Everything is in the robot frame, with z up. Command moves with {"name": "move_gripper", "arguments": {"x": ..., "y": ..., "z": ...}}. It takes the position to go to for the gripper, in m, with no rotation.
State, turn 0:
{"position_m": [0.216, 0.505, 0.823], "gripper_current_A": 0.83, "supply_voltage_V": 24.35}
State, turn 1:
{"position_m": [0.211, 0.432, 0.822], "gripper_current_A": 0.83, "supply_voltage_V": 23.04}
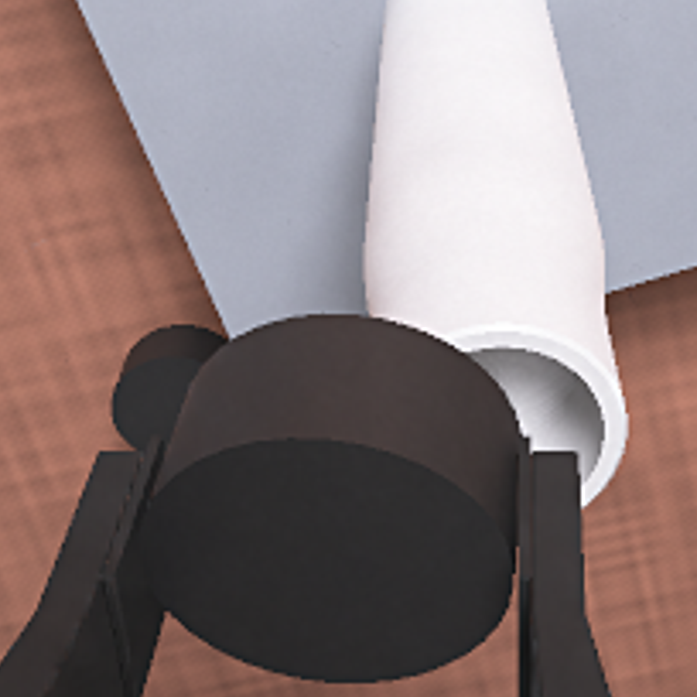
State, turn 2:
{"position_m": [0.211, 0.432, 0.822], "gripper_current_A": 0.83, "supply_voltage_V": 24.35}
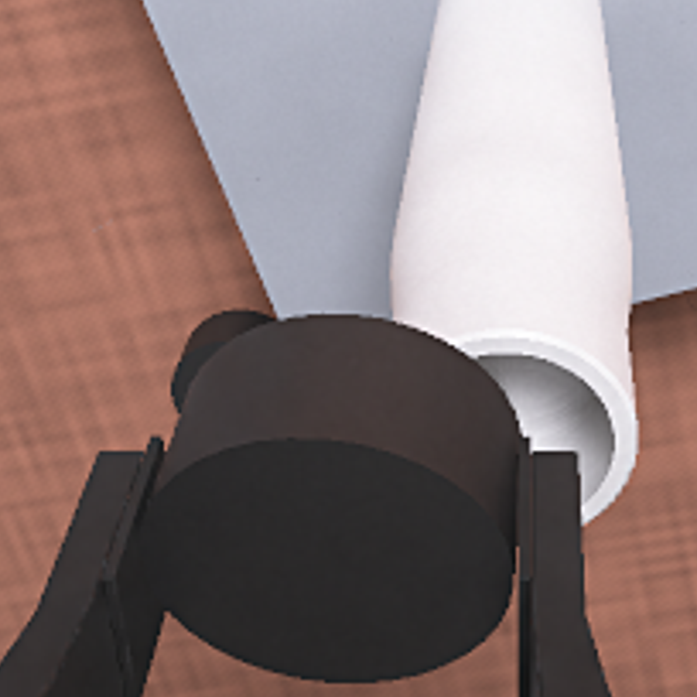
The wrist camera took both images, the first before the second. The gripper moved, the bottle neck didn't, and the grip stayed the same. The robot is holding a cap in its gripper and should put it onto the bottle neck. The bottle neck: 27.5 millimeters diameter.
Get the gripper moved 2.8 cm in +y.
{"name": "move_gripper", "arguments": {"x": 0.211, "y": 0.460, "z": 0.822}}
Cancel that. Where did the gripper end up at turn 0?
[0.216, 0.505, 0.823]
